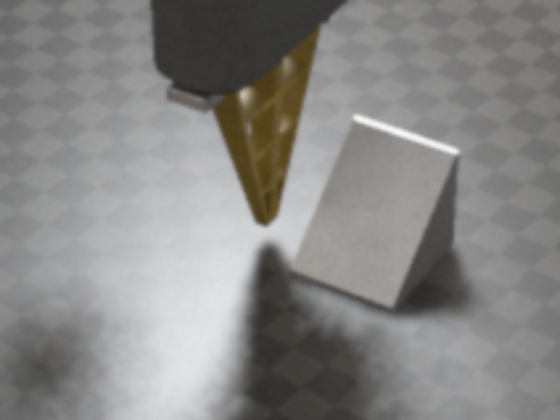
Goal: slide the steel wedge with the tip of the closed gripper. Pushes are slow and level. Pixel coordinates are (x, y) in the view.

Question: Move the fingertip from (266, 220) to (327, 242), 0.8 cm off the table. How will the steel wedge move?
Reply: It slides, and turns counterclockwise by about 5° (seen from above).
